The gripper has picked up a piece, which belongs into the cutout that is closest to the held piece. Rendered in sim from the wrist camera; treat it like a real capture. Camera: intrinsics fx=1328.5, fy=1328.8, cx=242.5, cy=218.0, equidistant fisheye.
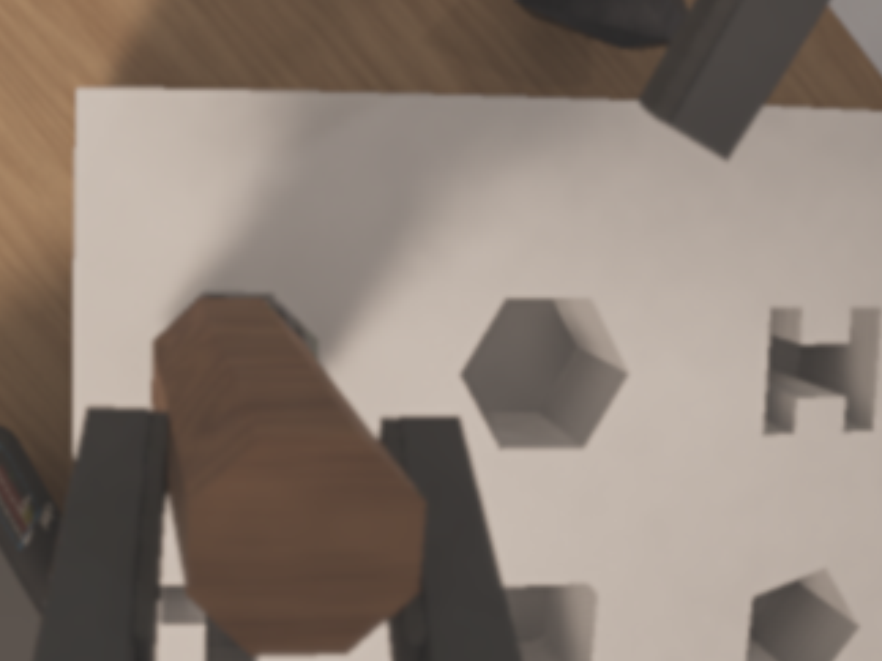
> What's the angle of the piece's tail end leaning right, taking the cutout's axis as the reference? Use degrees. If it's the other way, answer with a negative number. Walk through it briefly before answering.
Tip at (227,372)
50 mm back along its center line: (275,479)
If it were straight, that would be at (230,445)
The difference has a component of 44.5 px right
At about 9.28 px/mm, that's 44.5 / 9.28 = 4.8 mm
Its tail end leans asin(4.8 / 50) = 6° that way, so its tip points left
Final answer: 6

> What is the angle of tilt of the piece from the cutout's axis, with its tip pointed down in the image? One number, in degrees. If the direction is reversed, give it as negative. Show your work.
Tip at (227,372)
50 mm back along its center line: (275,479)
If it were straight, that would be at (230,445)
The difference has a component of 35.0 px down in the image
At about 9.0 px/mm, that's 35.0 / 9.0 = 3.9 mm
Its tail end leans asin(3.9 / 50) = 4° that way, so its tip points up in the image
Final answer: -4

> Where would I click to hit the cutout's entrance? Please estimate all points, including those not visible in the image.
(236,372)

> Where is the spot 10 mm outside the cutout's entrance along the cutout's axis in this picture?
(237,383)

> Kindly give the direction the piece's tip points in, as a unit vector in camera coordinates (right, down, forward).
[-0.11, -0.12, 0.99]

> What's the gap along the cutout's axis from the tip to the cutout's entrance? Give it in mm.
Hard to tell when looking along the axis: about 0 to 10 mm. A side view would help.

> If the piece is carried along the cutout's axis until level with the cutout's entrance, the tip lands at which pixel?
(227,370)
